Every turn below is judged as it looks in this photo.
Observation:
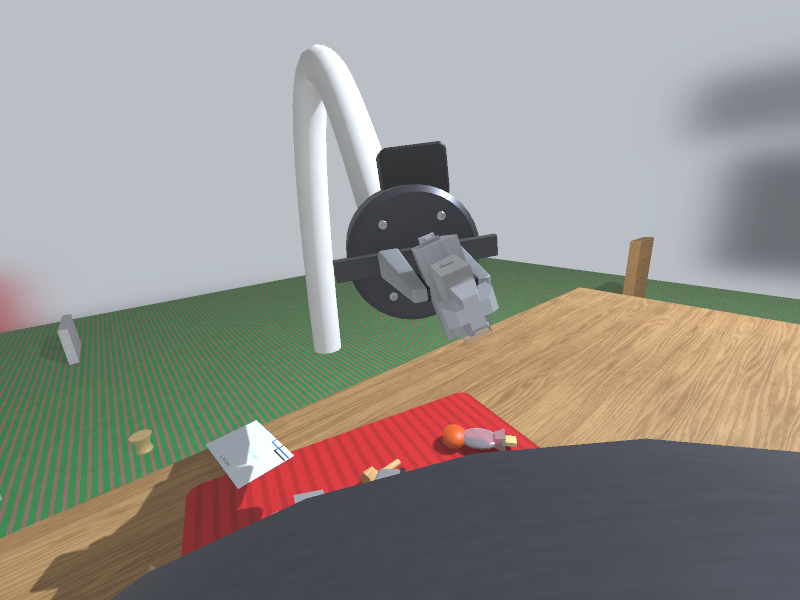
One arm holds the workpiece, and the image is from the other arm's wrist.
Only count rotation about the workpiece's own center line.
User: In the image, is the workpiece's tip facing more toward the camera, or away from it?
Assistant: Toward
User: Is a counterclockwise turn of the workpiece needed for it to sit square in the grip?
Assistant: No
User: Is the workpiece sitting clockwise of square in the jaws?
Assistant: No
